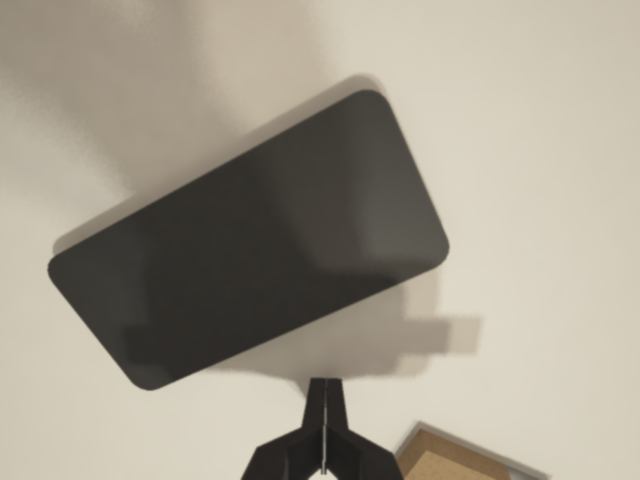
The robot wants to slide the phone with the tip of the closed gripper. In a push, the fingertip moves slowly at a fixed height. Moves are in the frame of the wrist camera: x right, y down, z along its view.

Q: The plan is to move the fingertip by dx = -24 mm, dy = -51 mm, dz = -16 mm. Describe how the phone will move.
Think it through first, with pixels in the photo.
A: The push goes from (325, 397) to (264, 284).
In the photo, it goes mostly up.
The center of mass is at (245, 257).
The push's line passes through the center of mass.
Pushing up, through the center of mass, slides it with almost no turn.
Answer: It slides along with almost no turn.

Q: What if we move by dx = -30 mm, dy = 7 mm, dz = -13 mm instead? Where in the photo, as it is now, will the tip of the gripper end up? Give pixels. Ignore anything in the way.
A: (250, 429)
